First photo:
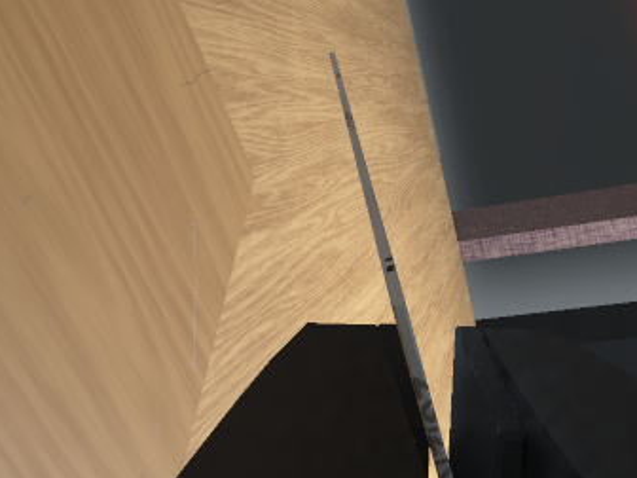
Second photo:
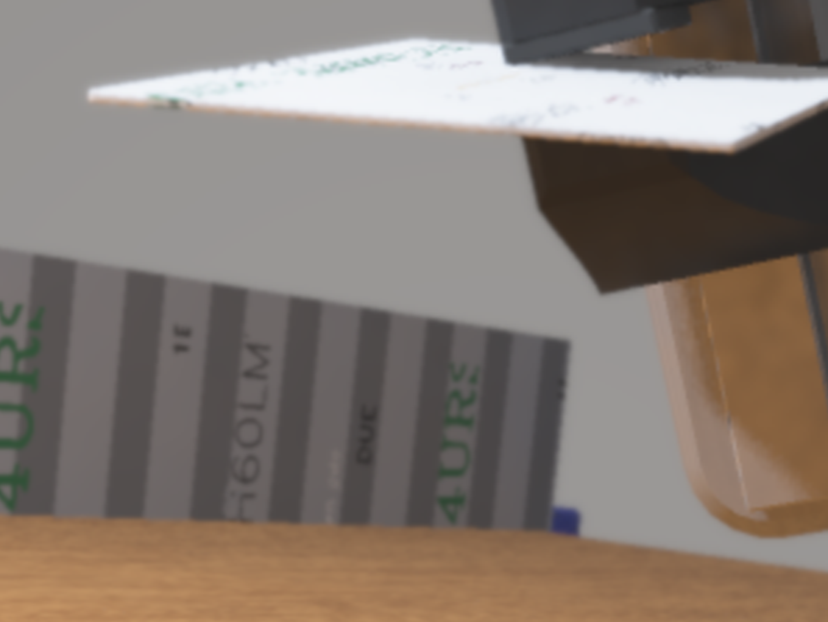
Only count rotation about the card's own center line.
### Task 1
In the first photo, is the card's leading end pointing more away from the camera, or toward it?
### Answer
away
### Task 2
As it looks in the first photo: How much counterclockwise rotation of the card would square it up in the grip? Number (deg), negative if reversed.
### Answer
-16.5
